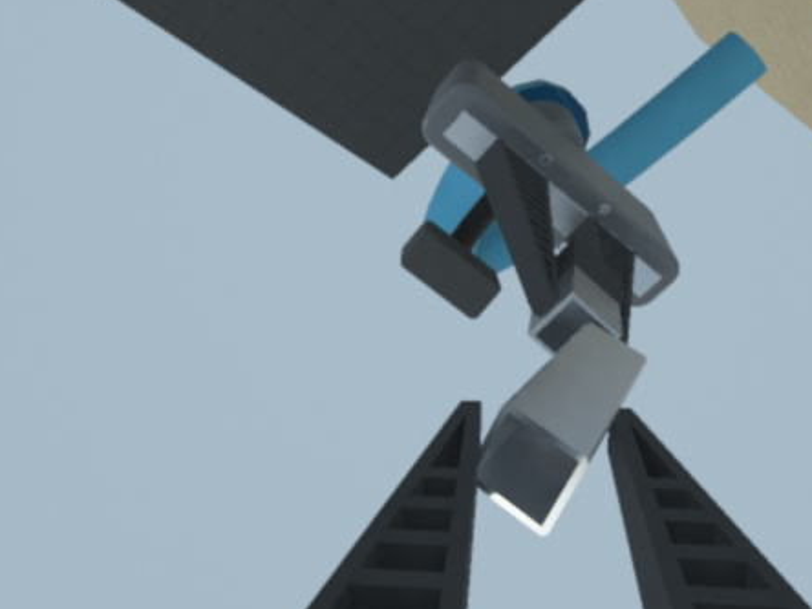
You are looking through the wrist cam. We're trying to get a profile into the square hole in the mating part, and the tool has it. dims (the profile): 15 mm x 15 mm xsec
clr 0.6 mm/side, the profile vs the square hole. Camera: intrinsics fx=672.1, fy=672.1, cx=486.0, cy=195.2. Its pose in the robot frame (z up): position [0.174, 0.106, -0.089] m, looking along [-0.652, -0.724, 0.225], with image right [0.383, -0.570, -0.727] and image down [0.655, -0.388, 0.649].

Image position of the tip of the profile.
[601, 367]
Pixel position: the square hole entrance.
[574, 335]
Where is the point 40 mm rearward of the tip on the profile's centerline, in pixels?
[545, 442]
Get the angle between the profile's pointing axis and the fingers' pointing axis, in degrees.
22°
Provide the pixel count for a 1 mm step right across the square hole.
3.5
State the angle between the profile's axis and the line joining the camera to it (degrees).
23°
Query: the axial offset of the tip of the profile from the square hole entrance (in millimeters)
43 mm
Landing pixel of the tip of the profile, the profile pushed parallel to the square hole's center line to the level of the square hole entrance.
[598, 287]
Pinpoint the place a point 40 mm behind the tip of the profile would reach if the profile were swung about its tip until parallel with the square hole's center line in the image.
[608, 495]
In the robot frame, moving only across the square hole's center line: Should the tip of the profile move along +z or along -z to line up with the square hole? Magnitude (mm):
+z, 15 mm
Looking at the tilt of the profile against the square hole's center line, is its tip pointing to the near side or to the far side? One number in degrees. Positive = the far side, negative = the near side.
12
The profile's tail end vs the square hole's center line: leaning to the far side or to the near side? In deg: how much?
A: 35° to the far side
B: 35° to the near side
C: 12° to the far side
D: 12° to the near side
D
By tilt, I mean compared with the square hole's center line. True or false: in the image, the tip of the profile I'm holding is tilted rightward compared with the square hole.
True
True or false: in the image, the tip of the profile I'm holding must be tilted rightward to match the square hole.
False
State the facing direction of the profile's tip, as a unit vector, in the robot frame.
[-0.50, -0.86, -0.12]
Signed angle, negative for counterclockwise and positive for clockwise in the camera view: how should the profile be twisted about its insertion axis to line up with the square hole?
17°
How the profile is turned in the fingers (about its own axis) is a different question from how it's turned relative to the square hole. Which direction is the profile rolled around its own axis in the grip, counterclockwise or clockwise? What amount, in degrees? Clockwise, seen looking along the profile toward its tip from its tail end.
clockwise, 25°
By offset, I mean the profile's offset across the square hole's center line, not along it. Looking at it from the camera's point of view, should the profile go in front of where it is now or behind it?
behind
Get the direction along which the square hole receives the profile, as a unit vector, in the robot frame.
[-0.75, -0.66, -0.06]
